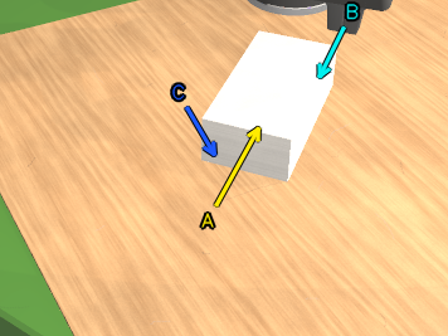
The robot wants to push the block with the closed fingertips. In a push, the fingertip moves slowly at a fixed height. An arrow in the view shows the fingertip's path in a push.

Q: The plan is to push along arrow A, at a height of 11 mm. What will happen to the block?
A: It slides along with almost no turn.
